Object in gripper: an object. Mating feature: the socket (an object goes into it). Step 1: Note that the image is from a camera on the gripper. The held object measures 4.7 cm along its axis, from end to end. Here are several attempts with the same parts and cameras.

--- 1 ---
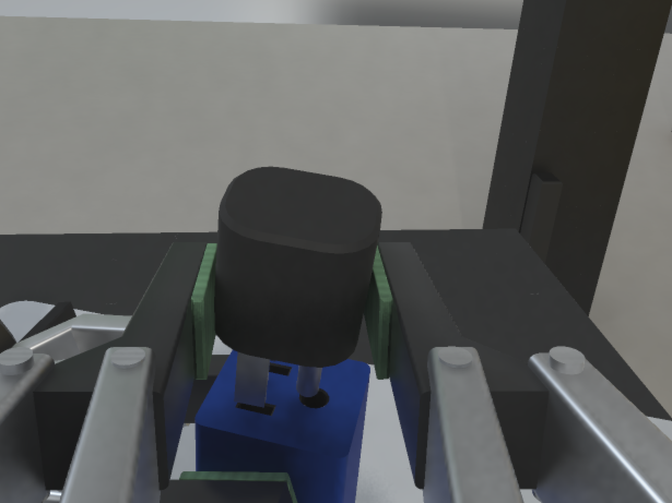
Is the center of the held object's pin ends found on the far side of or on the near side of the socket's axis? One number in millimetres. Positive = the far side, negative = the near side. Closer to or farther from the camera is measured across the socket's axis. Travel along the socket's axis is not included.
-1
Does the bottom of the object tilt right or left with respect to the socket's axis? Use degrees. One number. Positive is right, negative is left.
-3.0
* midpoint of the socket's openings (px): [287, 391]
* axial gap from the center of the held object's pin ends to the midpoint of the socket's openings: 2 mm

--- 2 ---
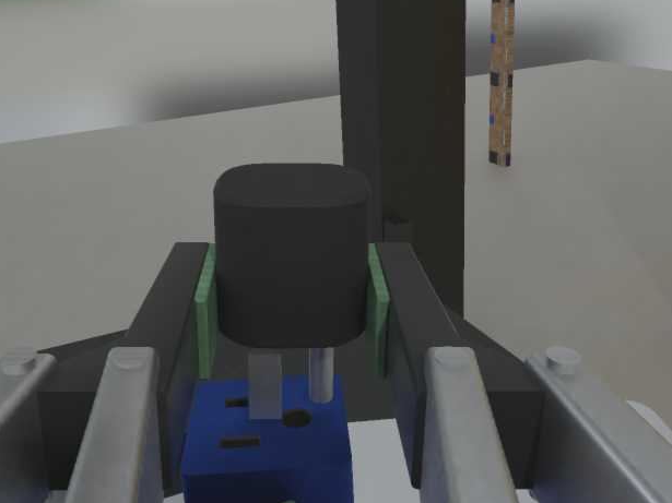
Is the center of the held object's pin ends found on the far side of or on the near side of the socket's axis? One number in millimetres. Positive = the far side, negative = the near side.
2
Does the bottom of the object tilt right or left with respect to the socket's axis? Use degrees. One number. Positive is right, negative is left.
-3.8
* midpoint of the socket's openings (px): [267, 419]
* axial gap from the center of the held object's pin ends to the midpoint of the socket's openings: 3 mm

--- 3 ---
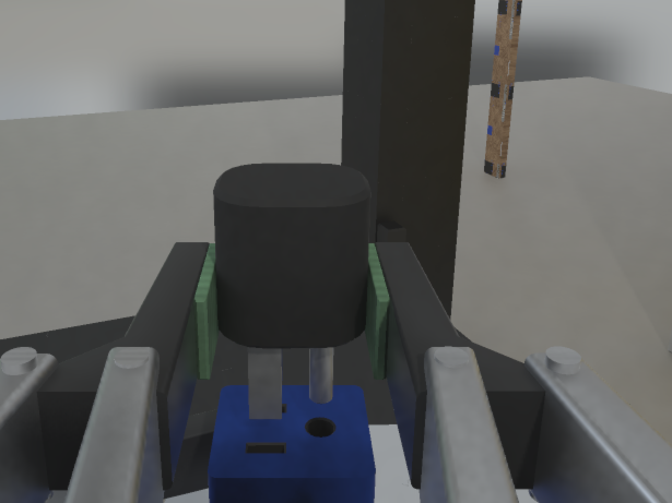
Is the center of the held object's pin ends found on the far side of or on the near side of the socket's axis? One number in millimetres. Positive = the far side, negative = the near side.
0
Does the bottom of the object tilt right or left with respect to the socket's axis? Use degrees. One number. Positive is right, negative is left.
0.0
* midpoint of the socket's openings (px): [291, 427]
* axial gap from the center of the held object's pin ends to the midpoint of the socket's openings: 7 mm

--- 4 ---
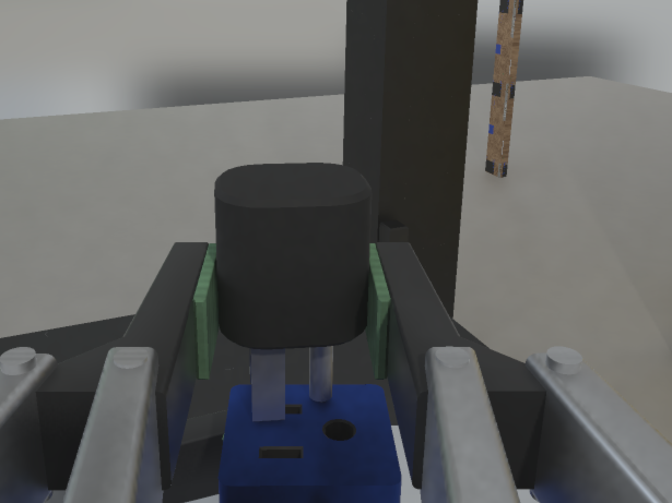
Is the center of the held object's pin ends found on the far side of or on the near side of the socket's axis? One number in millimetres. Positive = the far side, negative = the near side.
10
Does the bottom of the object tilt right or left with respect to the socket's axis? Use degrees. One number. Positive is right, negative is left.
0.0
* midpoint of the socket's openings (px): [308, 429]
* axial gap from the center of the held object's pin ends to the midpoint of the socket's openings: 0 mm
